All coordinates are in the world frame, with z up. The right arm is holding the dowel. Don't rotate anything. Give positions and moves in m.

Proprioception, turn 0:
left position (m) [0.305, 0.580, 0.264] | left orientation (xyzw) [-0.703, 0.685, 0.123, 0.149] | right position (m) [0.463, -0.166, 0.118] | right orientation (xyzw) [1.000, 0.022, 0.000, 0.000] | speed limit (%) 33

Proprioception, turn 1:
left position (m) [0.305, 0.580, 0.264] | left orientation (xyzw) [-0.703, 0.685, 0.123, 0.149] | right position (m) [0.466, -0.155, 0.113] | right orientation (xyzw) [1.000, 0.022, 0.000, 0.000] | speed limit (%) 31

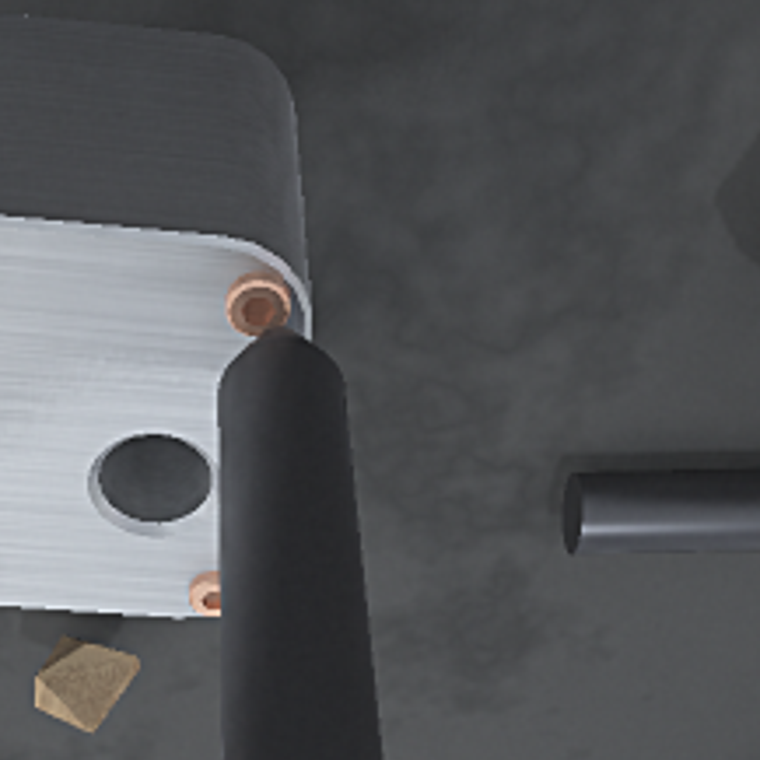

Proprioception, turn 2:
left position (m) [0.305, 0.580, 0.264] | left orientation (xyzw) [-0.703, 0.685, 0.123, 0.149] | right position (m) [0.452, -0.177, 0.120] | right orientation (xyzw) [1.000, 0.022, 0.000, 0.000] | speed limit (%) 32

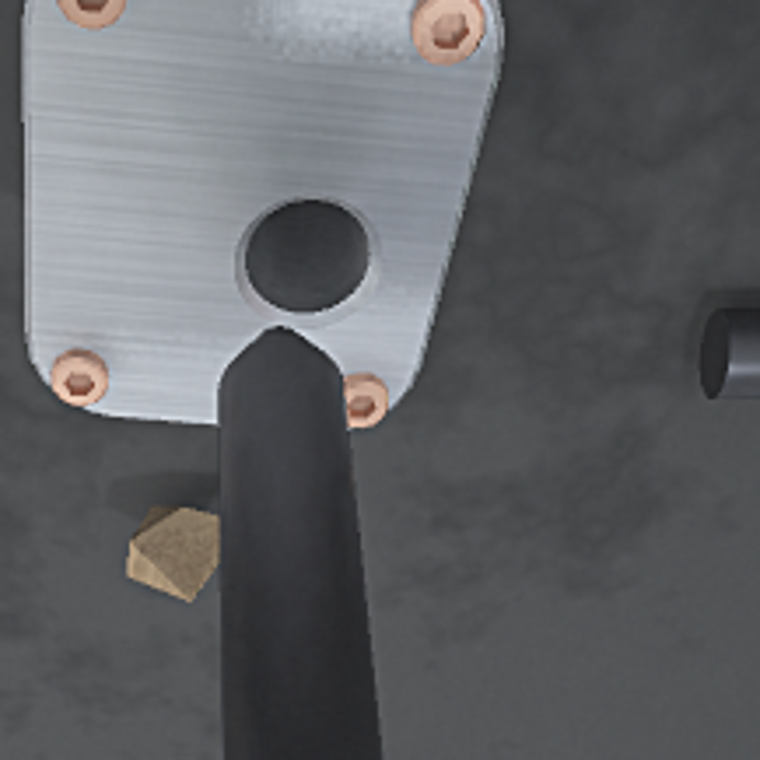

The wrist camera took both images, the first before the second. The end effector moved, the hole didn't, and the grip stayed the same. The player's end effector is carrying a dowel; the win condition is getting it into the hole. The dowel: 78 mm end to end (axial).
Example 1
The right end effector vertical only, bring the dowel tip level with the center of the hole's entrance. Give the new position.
[0.452, -0.177, 0.112]
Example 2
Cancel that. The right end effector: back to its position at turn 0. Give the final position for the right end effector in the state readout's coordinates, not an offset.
[0.463, -0.166, 0.118]
